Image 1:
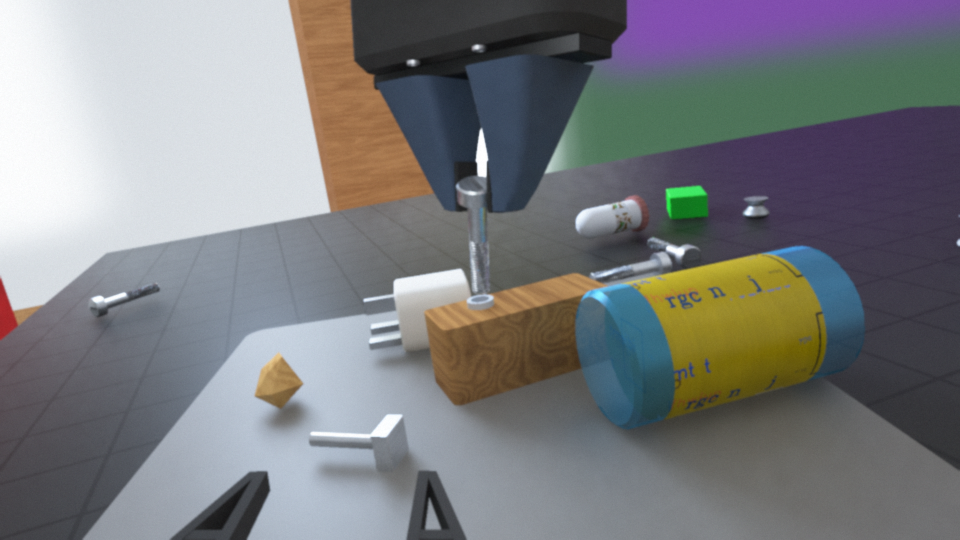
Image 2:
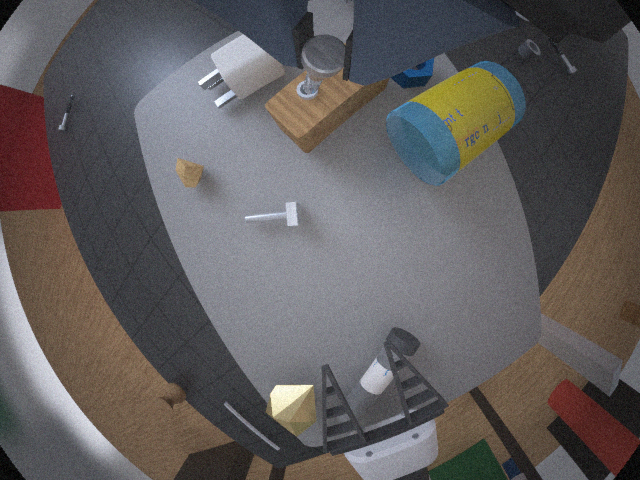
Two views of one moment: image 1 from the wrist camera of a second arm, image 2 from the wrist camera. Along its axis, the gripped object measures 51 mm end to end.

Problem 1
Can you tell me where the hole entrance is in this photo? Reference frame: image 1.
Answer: (480, 299)
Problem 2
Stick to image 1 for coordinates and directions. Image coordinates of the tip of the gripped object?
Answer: (481, 289)
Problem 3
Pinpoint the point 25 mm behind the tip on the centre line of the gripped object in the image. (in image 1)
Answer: (478, 241)
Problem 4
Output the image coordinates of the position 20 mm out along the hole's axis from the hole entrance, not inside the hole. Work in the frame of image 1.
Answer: (474, 255)
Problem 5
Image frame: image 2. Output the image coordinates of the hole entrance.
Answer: (307, 88)
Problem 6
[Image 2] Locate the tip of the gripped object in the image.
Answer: (310, 87)
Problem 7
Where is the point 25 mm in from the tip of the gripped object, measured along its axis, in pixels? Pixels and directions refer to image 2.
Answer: (316, 74)
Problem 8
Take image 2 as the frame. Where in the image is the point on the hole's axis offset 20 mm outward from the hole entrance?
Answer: (302, 69)
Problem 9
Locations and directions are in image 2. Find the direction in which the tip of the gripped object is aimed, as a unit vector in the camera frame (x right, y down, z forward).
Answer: [-0.13, -0.38, 0.92]
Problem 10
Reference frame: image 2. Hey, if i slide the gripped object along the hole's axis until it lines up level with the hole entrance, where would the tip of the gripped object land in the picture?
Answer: (311, 92)
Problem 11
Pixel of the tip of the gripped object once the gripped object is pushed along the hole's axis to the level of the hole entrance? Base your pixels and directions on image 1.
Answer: (482, 301)
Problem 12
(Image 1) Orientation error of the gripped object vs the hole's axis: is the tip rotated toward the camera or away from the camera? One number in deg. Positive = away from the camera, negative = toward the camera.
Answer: 20
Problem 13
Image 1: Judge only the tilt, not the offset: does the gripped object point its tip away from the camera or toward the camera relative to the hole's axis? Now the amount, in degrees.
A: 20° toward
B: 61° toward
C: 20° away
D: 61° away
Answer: C
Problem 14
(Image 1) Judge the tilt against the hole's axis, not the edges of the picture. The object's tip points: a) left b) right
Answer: a
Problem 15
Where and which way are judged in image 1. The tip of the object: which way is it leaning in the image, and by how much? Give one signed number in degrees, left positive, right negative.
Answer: 4°
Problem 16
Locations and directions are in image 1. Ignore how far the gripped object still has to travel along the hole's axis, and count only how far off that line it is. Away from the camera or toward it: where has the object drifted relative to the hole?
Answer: Toward it
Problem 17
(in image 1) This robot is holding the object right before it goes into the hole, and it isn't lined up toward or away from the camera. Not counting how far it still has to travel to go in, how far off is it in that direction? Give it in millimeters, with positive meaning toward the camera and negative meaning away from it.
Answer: +3.2 mm
